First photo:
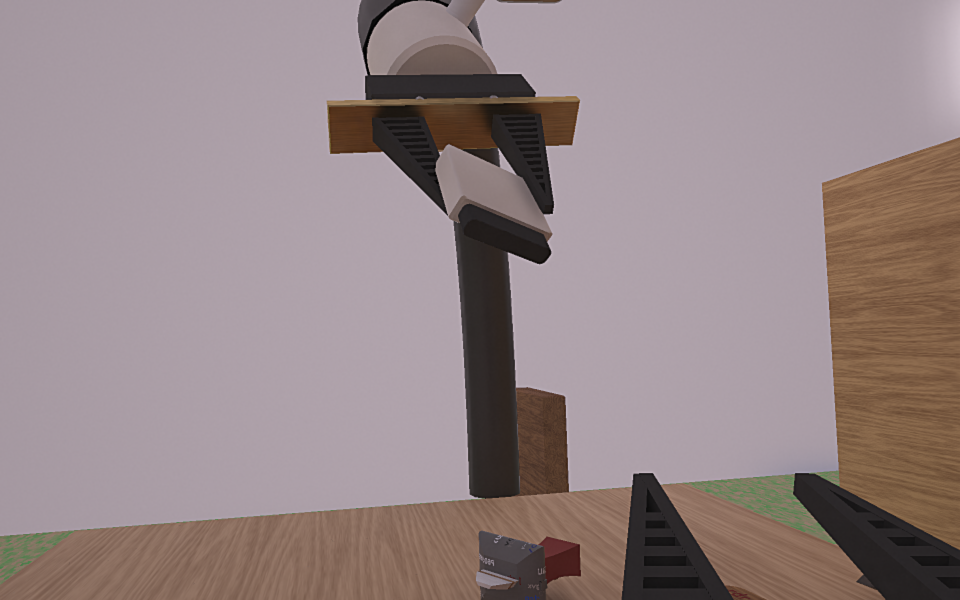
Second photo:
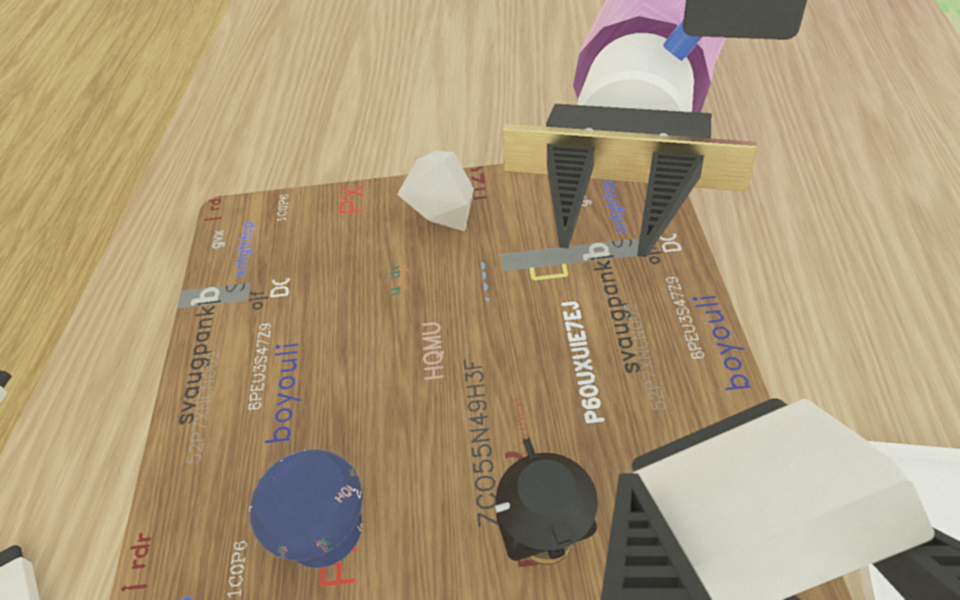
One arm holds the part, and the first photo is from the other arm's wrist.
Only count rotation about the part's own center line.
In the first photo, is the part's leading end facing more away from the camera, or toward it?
toward
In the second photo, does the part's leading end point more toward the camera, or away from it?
away
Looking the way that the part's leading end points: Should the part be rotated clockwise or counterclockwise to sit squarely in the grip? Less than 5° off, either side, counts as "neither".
clockwise
